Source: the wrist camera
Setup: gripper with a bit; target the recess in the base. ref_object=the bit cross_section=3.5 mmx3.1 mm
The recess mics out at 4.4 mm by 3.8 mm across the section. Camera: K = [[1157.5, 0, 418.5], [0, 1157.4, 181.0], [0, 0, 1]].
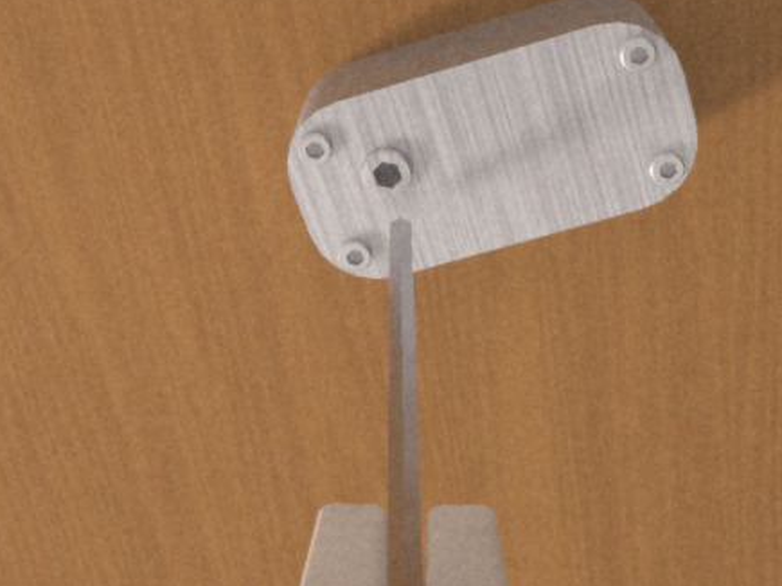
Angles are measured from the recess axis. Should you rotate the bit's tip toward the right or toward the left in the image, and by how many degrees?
Toward the right, 2°
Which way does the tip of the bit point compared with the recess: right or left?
Left
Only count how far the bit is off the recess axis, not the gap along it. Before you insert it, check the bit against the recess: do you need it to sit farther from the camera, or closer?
Closer
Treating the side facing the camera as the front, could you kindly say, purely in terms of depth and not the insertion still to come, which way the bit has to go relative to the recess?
Toward the front
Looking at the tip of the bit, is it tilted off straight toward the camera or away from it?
Toward
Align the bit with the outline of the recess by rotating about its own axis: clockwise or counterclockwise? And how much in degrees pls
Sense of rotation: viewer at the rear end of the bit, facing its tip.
Counterclockwise, 18°
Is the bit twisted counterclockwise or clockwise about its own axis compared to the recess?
Clockwise
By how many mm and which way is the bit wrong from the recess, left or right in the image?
3 mm right
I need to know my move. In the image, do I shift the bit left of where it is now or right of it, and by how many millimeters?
Left of it, 3 mm
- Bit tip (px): (400, 227)
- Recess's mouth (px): (387, 175)
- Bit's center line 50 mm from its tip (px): (403, 445)
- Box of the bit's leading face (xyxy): [389, 217, 411, 238]
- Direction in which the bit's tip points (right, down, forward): [-0.02, -0.41, 0.91]
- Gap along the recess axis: 3 mm
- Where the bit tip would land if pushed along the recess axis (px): (401, 218)
